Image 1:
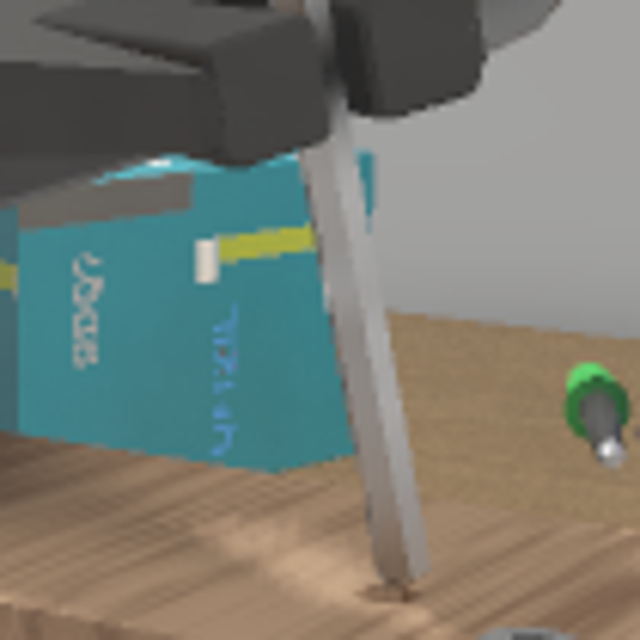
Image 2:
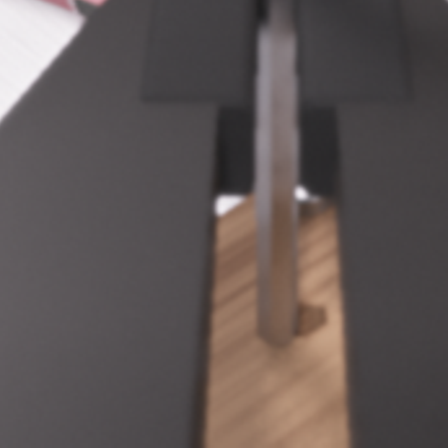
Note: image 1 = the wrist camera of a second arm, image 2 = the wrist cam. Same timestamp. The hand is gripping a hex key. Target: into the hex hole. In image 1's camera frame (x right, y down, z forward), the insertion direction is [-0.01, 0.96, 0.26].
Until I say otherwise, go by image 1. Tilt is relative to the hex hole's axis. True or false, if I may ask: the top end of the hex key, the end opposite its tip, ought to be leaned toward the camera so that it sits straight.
False

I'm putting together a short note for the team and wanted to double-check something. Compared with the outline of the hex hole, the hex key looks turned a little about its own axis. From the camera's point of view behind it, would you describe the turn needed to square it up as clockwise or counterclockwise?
Counterclockwise

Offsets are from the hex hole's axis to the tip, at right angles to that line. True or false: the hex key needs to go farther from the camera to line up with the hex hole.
False

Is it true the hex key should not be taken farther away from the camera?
Yes

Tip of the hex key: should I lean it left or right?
Left.

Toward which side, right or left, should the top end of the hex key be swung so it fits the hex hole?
right

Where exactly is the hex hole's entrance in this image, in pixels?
(386,593)

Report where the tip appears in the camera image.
(404,574)

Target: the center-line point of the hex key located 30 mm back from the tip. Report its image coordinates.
(324,139)

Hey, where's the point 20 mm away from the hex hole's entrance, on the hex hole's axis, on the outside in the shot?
(399,292)

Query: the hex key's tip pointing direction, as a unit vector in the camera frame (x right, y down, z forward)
[0.21, 0.92, 0.34]

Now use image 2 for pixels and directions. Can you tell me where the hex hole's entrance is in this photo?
(304,318)

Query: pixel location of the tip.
(276,334)

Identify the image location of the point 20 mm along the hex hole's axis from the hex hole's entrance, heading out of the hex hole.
(251,137)

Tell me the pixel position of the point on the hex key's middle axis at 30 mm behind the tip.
(276,42)

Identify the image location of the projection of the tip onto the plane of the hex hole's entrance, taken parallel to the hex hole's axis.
(278,339)

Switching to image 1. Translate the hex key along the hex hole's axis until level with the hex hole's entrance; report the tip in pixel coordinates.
(404,582)

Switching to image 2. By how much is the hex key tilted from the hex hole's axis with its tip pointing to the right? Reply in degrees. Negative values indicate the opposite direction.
-13.6

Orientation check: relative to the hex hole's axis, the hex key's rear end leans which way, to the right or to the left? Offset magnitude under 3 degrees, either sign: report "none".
Right
